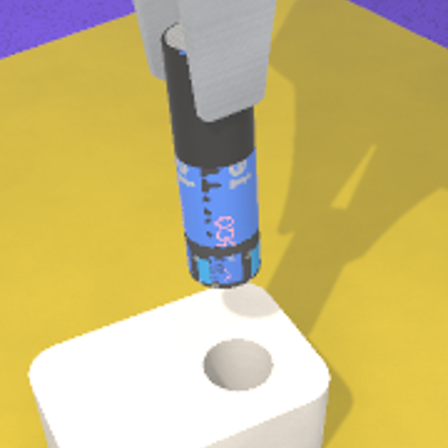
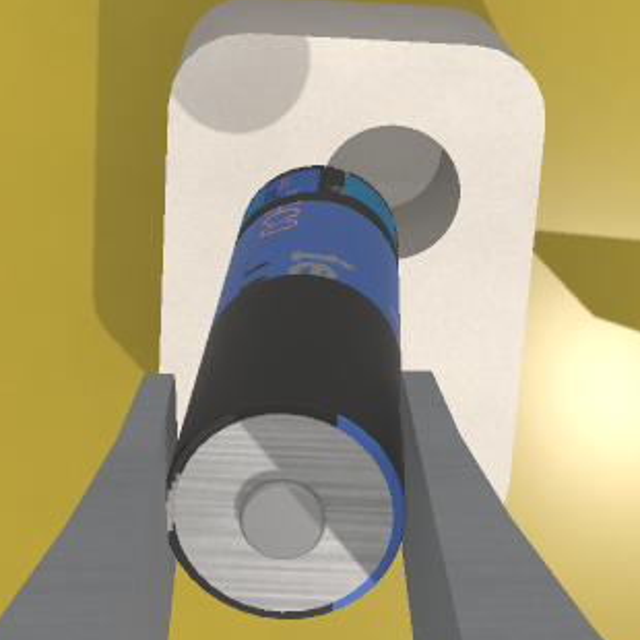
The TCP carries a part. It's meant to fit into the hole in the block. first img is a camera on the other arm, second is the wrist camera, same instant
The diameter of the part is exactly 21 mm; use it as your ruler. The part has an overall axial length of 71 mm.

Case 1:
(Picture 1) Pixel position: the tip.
(224, 266)
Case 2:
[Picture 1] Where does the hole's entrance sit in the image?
(238, 364)
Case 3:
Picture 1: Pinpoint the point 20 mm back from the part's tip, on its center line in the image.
(220, 209)
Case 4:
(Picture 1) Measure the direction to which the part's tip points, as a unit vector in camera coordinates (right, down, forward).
[0.11, 0.73, 0.68]
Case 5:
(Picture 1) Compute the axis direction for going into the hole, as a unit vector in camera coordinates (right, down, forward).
[0.06, 0.70, 0.72]
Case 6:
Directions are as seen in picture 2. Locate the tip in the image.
(318, 240)
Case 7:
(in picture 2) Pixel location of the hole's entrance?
(390, 193)
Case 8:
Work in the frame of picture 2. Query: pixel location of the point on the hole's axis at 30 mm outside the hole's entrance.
(406, 258)
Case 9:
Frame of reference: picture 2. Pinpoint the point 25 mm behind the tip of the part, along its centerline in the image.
(309, 313)
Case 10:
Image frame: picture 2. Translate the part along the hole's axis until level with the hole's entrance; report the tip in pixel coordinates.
(313, 177)
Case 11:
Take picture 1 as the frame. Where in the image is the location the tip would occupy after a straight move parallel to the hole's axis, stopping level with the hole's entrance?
(225, 337)
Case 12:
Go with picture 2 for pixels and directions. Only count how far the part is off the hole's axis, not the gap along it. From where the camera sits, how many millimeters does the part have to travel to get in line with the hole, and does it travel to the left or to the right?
11.1 mm, to the right
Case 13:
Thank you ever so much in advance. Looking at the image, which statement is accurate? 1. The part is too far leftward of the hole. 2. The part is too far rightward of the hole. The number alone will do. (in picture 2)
1
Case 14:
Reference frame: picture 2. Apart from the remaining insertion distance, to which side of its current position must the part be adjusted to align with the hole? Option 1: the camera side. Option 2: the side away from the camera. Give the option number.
2
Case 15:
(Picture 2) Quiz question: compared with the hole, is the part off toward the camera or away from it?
Toward it
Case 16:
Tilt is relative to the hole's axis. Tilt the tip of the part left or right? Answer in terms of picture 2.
Left
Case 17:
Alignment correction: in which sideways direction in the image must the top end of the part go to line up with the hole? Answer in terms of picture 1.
Right
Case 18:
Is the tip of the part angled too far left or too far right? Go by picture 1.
Too far right
